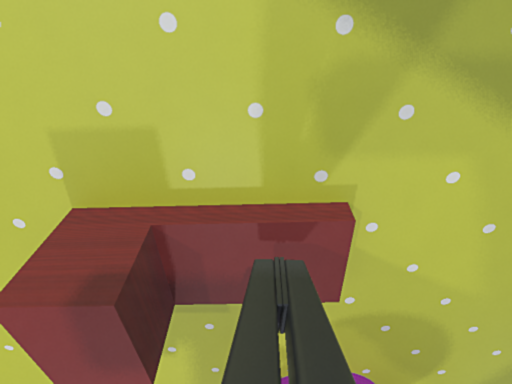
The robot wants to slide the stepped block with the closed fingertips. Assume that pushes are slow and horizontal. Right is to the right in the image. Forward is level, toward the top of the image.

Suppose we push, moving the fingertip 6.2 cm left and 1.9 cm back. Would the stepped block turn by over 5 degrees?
No.
